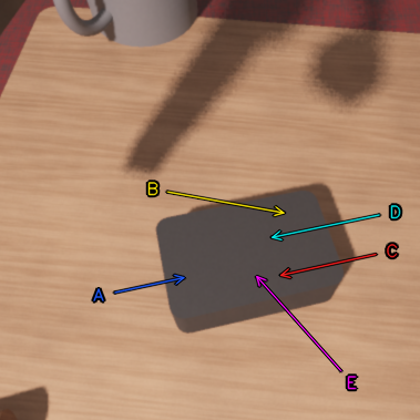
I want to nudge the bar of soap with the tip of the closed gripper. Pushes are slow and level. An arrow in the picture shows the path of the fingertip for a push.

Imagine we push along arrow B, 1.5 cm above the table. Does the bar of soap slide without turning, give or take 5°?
No
